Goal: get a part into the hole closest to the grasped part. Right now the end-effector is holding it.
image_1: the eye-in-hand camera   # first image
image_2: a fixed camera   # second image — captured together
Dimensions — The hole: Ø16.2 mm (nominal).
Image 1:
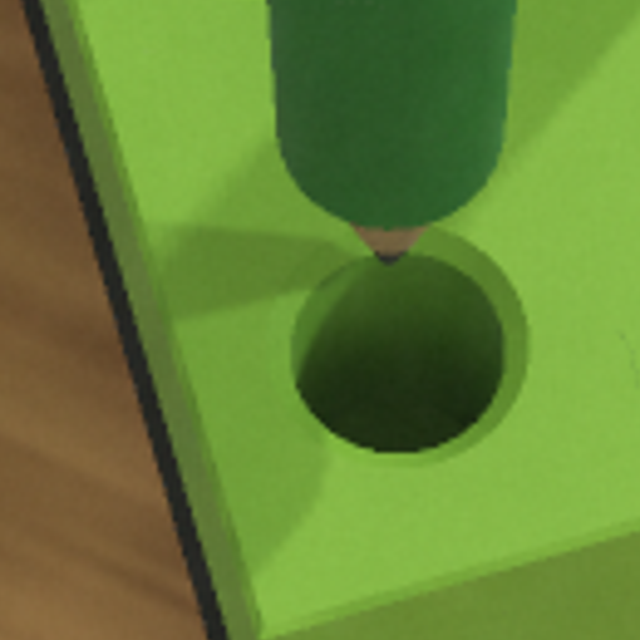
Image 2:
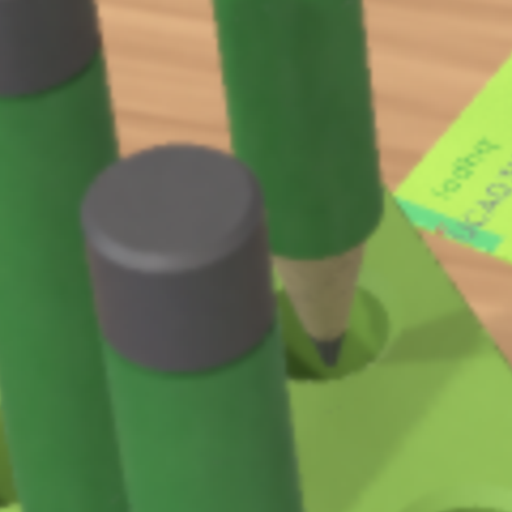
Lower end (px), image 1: (389, 255)
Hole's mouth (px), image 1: (397, 343)
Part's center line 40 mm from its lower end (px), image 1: (391, 16)
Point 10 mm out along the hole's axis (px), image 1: (398, 294)
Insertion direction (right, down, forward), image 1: [0.00, 0.34, 0.94]
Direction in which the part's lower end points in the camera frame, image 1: [0.00, 0.34, 0.94]
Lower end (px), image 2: (330, 361)
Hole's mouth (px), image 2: (317, 319)
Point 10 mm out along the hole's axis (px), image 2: (309, 256)
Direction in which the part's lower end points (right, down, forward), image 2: [0.09, 0.70, 0.70]
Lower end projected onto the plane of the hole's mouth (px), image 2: (330, 362)
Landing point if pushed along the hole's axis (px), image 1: (389, 256)
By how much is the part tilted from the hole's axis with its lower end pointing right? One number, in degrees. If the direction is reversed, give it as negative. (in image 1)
0
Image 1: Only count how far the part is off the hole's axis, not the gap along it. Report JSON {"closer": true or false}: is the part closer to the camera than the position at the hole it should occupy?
{"closer": false}
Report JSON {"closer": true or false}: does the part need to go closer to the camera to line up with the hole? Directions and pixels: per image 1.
{"closer": true}
